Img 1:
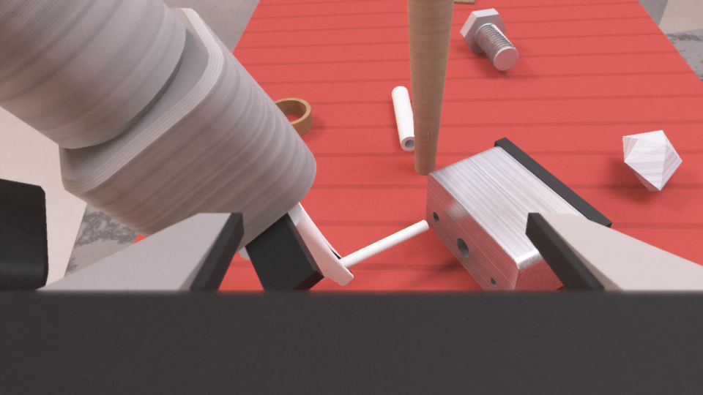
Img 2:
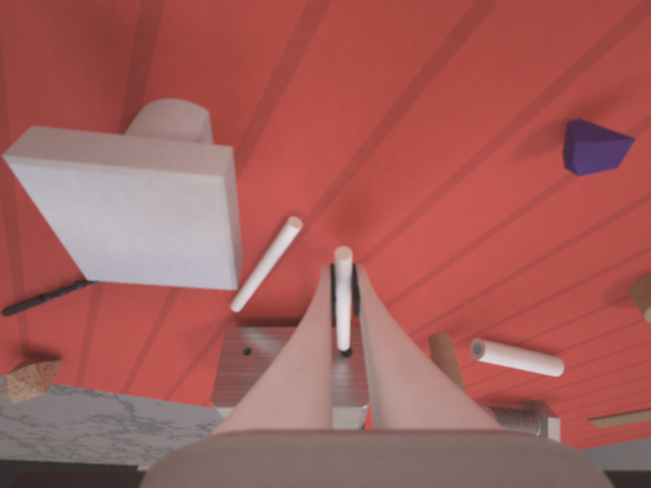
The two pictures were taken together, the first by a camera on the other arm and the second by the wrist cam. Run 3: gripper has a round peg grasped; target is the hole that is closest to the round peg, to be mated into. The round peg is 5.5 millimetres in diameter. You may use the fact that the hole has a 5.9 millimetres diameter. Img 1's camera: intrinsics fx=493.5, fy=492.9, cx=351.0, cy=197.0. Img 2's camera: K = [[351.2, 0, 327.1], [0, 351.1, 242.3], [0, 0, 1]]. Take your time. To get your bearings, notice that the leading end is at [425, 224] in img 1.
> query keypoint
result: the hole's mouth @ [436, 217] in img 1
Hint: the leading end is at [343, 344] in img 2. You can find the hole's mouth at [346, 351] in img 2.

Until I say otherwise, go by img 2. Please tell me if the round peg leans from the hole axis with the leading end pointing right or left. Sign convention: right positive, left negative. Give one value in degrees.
2
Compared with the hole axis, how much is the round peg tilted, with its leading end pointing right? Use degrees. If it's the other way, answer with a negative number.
2
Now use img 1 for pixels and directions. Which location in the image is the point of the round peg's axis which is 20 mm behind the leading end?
[392, 240]
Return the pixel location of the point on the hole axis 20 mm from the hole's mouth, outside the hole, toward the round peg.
[402, 232]
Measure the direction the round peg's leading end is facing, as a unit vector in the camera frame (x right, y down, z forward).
[0.88, -0.38, 0.29]
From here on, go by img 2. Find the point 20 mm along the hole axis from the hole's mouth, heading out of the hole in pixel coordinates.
[348, 331]
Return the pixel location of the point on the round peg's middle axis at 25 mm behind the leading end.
[343, 317]
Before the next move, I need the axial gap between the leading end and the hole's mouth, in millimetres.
7.3
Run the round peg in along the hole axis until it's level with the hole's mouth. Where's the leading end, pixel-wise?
[342, 351]
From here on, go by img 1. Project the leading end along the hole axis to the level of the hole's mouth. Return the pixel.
[438, 219]
